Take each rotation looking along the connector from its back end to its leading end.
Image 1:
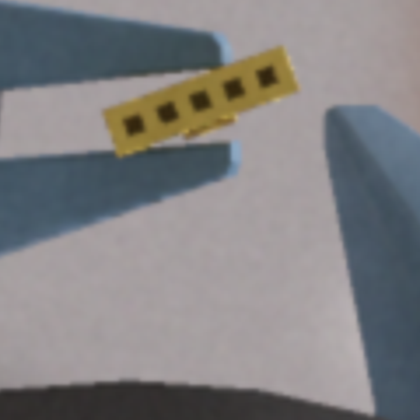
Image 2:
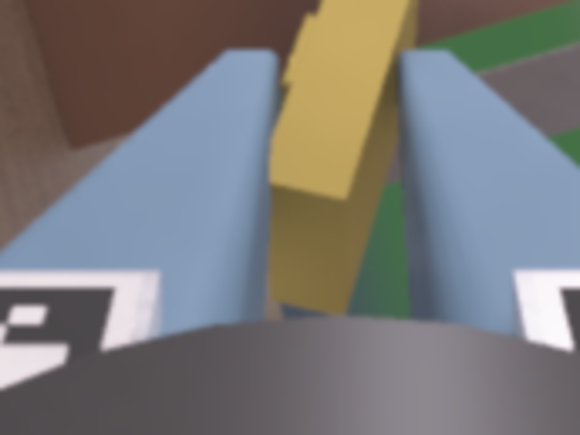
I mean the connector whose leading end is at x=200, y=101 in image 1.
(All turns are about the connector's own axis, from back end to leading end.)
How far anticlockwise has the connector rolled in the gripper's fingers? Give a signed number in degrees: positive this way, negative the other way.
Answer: -15
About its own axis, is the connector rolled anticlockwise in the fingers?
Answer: no
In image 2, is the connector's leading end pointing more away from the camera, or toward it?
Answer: away
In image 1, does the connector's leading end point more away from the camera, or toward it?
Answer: toward
